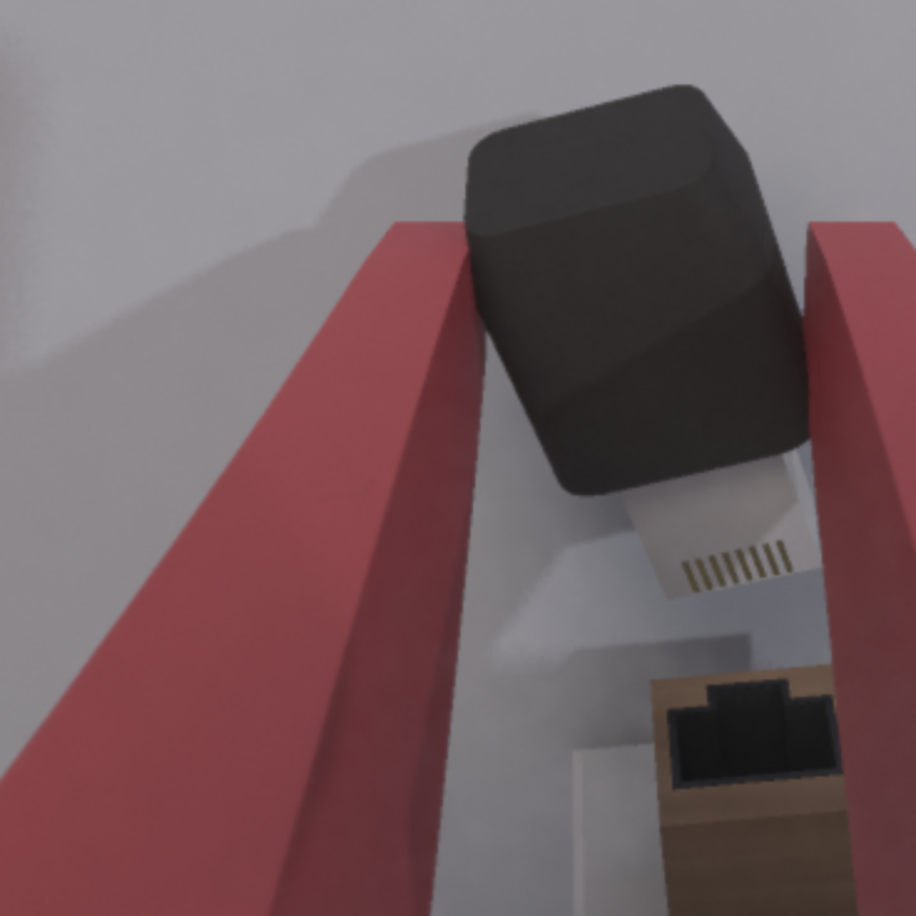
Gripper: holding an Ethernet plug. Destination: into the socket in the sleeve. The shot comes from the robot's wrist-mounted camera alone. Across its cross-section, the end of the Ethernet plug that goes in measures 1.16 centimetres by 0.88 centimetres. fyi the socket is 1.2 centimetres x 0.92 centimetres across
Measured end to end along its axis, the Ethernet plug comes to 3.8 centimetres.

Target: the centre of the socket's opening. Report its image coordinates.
(754, 741)
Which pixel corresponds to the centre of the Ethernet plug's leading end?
(742, 550)
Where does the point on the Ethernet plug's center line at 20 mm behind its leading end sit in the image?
(667, 362)
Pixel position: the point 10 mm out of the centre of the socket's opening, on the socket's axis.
(747, 643)
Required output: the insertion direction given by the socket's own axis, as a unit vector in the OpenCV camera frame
[0.08, 0.89, 0.45]
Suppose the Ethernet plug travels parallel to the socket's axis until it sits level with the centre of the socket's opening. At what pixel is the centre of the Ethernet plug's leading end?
(754, 732)
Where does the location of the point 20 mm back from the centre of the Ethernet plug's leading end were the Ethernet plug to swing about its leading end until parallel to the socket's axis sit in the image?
(726, 323)
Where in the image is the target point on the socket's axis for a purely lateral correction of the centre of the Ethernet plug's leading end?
(742, 558)
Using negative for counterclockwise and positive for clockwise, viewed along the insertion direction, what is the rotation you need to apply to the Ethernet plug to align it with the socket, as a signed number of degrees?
-2°
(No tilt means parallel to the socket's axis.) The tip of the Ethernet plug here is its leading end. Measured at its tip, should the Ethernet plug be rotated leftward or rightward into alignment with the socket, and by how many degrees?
Leftward, 12°
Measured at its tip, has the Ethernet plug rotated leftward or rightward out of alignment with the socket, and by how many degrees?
Rightward, 12°
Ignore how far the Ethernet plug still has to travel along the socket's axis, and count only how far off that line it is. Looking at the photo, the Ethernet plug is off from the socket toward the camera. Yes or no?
No
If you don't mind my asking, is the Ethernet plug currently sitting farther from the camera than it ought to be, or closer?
farther
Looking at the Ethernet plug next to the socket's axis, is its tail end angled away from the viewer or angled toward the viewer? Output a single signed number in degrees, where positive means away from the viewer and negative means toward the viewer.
-9
